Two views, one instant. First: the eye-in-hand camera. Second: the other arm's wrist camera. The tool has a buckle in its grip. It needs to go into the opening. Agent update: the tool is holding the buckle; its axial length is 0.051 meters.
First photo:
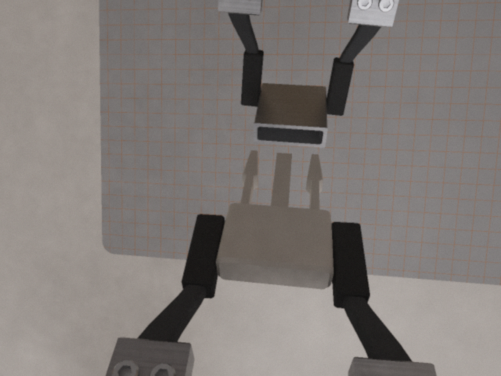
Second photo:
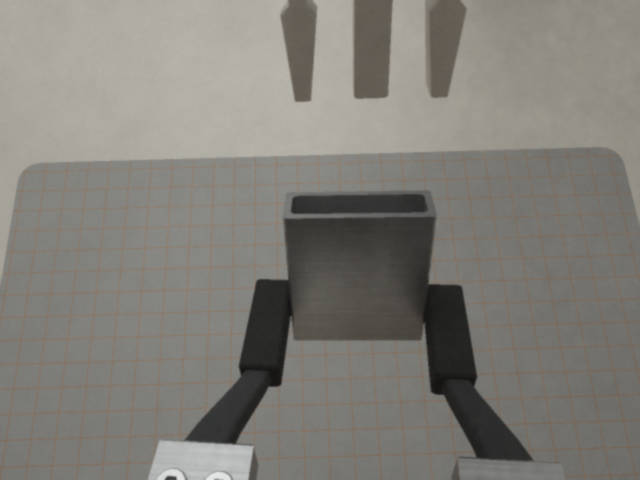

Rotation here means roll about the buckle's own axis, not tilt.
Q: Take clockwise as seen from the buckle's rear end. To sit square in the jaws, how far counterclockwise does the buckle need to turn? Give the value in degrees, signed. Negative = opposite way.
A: 0

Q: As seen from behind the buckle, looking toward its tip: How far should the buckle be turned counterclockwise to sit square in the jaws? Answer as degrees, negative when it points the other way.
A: 0

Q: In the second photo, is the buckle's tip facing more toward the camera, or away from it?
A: Away

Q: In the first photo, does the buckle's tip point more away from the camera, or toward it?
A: Away
